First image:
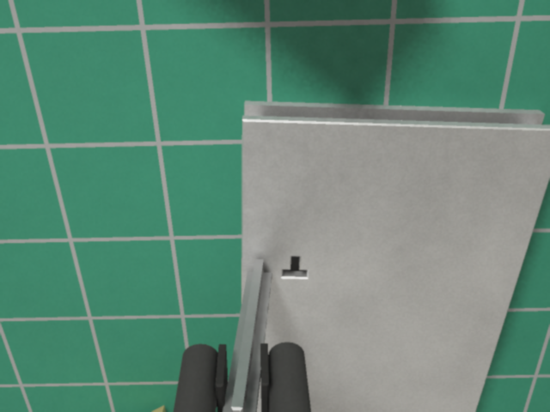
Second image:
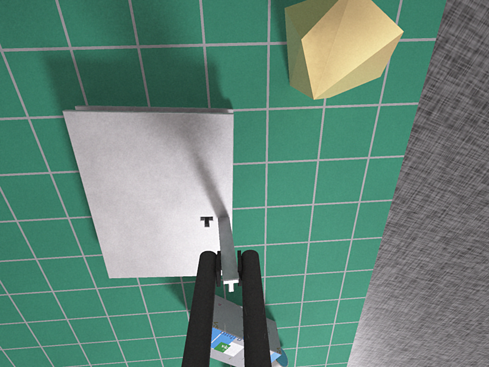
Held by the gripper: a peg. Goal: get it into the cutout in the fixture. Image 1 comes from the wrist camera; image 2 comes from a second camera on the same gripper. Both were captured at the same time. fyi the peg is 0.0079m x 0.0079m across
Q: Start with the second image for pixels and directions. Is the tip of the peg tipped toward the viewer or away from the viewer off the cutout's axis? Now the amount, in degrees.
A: Away, 3°

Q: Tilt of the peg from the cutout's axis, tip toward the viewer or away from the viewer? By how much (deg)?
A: Away, 3°

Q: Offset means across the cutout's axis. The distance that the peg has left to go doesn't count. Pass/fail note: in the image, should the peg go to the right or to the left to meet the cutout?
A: To the left

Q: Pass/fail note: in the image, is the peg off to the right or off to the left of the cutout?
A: Off to the right

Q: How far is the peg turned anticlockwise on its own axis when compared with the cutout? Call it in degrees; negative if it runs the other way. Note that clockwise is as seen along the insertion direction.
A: 2

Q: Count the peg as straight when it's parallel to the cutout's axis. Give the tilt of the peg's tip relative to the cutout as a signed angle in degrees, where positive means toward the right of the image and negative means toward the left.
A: -4°

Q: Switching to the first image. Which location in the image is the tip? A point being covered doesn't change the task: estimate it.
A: [259, 268]

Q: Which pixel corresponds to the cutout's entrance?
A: [295, 267]

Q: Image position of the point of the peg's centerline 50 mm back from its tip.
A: [240, 396]

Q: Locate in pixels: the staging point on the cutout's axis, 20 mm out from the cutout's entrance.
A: [297, 307]

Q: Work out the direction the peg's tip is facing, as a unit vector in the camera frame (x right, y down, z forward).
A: [0.07, -0.53, 0.85]

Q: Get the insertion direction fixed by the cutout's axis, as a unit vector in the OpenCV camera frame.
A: [0.00, -0.49, 0.87]

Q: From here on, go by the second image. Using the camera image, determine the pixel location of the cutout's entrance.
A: [206, 222]

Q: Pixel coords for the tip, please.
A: [223, 222]

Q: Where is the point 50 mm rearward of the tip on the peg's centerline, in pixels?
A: [230, 276]

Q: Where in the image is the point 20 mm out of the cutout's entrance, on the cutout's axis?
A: [204, 241]

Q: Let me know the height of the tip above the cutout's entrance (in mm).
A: 0.6 mm

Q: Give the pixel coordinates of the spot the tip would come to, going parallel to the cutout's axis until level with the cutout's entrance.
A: [223, 221]

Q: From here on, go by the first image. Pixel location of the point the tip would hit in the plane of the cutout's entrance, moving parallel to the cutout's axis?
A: [259, 266]
